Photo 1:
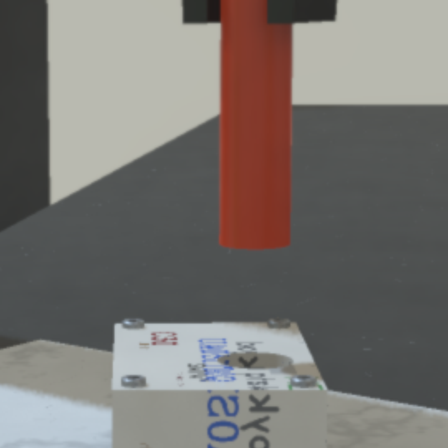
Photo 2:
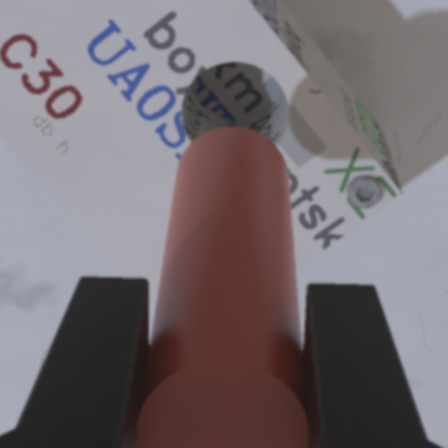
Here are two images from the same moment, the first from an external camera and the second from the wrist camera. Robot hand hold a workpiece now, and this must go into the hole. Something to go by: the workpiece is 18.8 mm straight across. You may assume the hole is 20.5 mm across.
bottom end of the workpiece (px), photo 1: [254, 243]
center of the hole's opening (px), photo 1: [255, 360]
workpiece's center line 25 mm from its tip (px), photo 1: [255, 150]
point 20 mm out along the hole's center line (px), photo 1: [256, 288]
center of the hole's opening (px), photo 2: [234, 113]
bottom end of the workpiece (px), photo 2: [232, 179]
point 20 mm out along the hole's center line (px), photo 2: [233, 150]
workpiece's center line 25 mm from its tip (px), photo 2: [230, 242]
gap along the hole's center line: 32.2 mm
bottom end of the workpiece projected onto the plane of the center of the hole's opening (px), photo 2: [234, 117]
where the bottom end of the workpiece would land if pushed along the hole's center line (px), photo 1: [253, 360]
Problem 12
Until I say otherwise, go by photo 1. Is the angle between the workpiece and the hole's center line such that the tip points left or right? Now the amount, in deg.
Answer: 0 degrees
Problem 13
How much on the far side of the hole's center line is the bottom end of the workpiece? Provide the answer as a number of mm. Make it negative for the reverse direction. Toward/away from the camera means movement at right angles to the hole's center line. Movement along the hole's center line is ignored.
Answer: -0.6
